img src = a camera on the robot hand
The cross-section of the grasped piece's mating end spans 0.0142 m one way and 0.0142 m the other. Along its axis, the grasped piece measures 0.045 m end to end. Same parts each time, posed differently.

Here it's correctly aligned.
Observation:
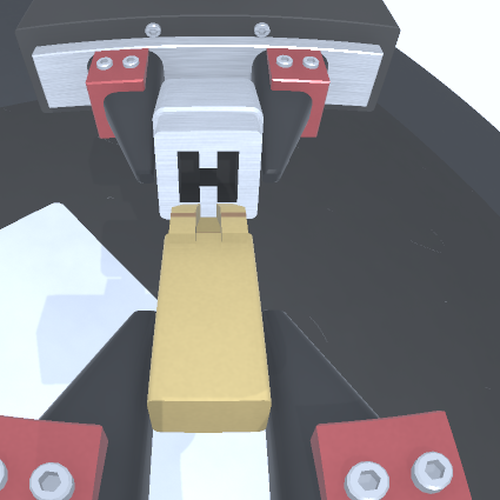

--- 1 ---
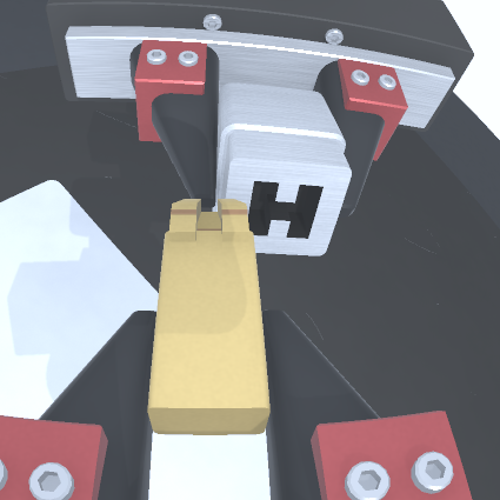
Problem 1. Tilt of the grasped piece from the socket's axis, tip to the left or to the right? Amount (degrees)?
0°
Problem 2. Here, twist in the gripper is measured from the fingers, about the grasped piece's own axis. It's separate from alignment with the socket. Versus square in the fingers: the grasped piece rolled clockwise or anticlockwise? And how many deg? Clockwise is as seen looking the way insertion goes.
0°
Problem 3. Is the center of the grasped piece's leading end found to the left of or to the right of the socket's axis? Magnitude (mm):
15.6 mm left
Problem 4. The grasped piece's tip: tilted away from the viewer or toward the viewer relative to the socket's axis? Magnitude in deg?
0°
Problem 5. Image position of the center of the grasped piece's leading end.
(209, 218)
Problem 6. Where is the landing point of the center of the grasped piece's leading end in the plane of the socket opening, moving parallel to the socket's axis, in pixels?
(209, 211)

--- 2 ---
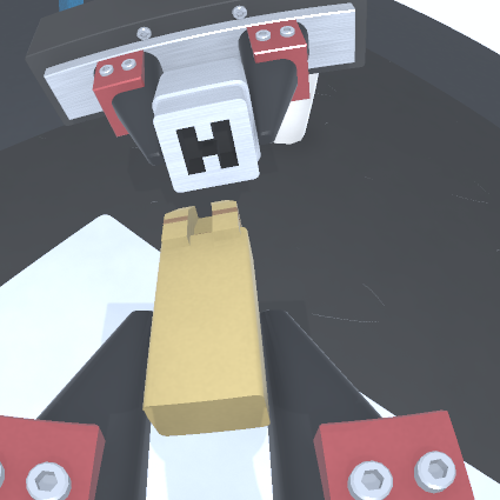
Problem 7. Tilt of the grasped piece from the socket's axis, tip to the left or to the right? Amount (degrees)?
0°
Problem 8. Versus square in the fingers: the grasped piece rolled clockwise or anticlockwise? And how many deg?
12° anticlockwise
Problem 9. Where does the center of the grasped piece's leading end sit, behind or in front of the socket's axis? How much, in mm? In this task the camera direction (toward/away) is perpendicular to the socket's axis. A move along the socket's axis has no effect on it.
0.2 mm in front
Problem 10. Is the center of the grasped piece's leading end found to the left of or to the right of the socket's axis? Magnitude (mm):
0.0 mm
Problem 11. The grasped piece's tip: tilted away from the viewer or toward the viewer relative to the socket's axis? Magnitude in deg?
0°
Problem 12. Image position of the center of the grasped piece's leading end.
(208, 223)
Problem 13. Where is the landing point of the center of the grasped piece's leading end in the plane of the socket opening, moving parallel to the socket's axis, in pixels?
(207, 147)

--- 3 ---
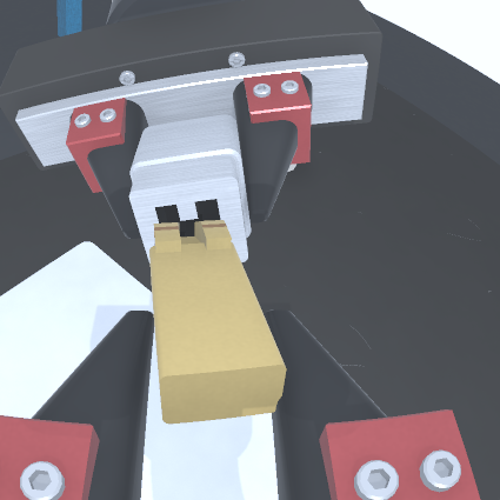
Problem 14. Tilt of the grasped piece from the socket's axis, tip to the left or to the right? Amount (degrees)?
8° left
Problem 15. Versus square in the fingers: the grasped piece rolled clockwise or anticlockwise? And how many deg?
1° clockwise
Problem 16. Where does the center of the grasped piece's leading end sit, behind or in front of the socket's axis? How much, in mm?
3.4 mm in front
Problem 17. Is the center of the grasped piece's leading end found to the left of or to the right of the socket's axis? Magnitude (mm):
0.7 mm left
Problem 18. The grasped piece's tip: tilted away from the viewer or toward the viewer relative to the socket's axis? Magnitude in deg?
11° away
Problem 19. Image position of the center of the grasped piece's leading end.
(187, 243)
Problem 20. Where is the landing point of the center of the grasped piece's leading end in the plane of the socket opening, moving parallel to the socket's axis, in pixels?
(189, 216)

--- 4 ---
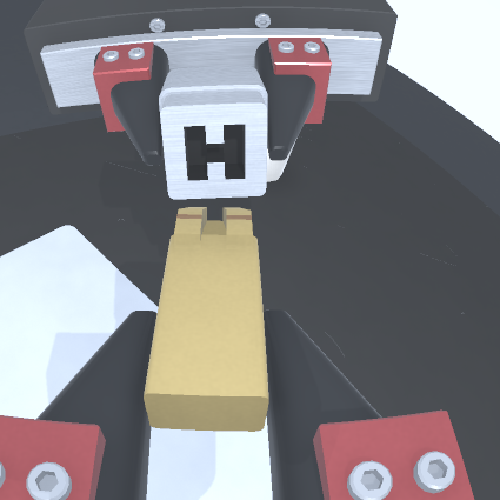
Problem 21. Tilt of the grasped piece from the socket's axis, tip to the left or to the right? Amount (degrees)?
2° right
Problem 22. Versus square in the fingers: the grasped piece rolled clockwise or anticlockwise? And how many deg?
0°
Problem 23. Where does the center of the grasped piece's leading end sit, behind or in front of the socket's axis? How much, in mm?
7.7 mm behind
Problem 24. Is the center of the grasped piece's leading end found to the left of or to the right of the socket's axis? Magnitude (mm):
0.6 mm left
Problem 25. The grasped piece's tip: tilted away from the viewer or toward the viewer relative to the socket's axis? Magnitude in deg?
2° toward
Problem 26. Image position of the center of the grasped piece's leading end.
(215, 227)
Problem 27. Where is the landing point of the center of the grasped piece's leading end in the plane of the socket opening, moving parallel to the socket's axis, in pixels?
(214, 180)

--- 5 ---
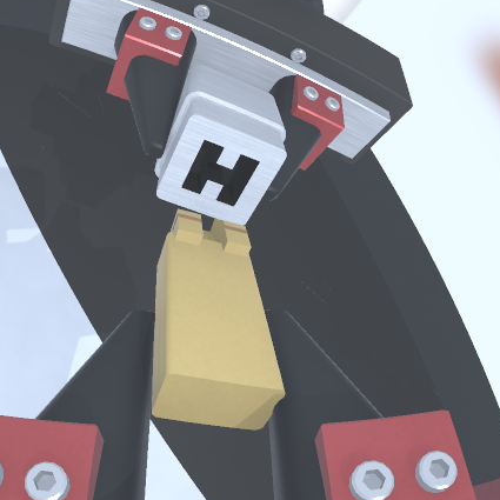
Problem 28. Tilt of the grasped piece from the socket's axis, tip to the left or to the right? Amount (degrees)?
4° left
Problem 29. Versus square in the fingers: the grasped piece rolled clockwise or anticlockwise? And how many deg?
18° clockwise
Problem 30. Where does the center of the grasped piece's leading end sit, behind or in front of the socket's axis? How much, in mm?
3.7 mm behind
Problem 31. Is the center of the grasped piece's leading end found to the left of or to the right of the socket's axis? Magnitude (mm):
4.6 mm left
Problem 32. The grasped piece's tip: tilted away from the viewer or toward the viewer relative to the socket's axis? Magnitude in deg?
9° away
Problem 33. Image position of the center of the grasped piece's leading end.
(200, 236)
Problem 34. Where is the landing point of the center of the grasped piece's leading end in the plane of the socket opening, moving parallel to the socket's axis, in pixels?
(201, 187)
